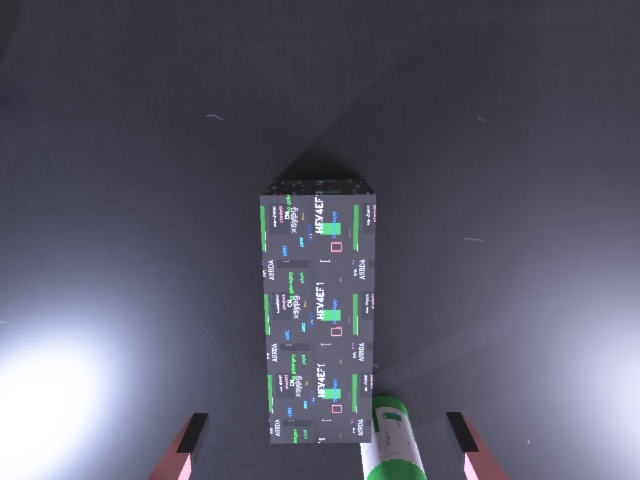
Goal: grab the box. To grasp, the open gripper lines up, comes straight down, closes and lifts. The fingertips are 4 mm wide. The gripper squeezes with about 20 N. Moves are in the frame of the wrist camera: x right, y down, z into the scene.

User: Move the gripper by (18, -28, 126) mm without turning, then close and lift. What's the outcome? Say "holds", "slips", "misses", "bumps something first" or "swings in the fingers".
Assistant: bumps something first
